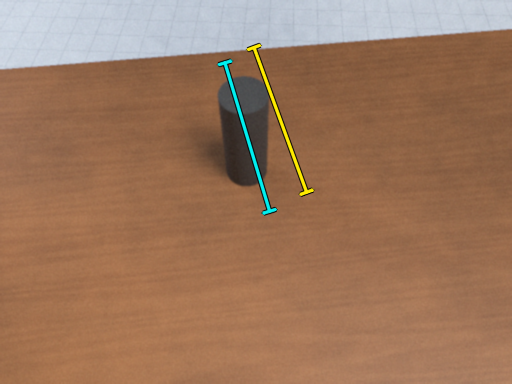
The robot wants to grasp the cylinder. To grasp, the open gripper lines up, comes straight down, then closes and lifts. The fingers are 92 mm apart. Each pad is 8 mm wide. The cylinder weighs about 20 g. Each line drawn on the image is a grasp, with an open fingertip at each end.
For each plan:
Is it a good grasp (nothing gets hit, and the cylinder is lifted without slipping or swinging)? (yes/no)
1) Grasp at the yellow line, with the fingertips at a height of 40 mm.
no
